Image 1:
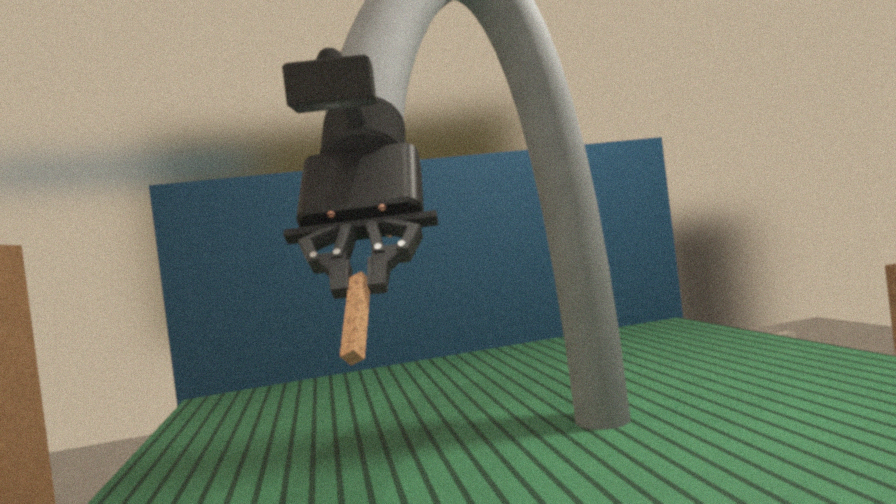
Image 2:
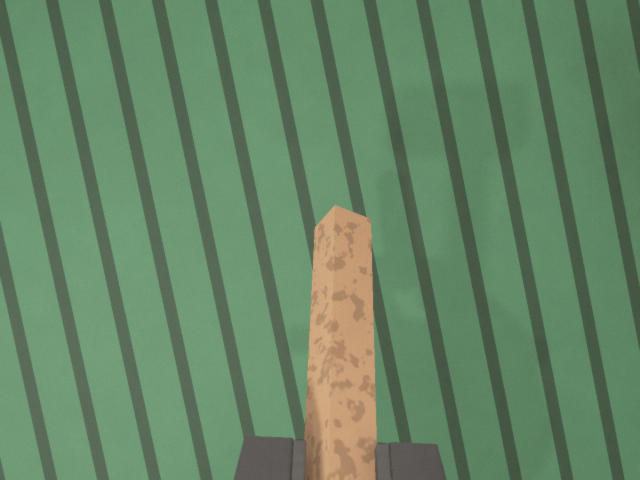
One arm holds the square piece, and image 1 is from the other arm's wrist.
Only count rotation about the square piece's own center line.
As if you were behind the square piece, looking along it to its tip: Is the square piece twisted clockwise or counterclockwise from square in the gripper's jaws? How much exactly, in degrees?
clockwise, 26°
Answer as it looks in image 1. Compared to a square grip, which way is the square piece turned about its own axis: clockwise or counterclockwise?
counterclockwise
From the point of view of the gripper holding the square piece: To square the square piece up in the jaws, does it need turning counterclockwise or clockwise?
counterclockwise
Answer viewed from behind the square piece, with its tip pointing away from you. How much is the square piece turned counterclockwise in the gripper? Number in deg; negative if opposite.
-26
